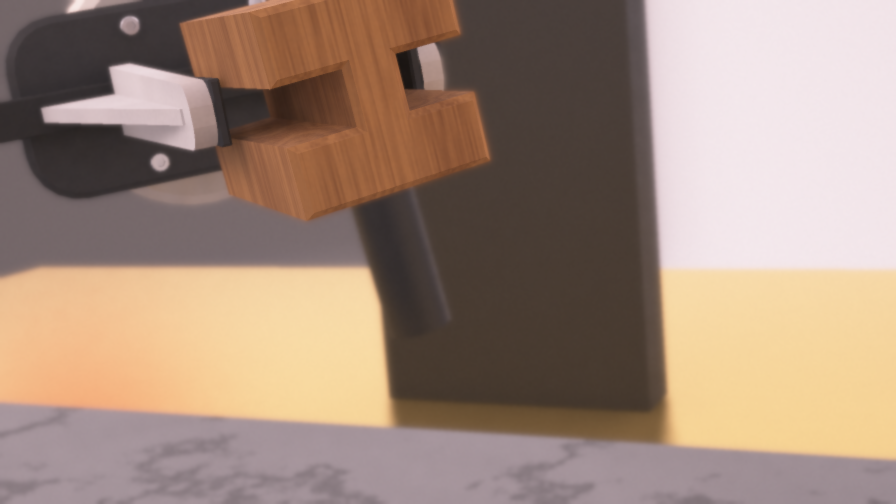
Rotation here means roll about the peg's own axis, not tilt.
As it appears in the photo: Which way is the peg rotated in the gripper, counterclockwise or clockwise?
counterclockwise

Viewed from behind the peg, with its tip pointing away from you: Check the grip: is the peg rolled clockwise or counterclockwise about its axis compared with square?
clockwise

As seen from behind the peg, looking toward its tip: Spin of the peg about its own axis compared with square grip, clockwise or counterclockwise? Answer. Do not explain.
clockwise

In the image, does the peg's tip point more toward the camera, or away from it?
toward
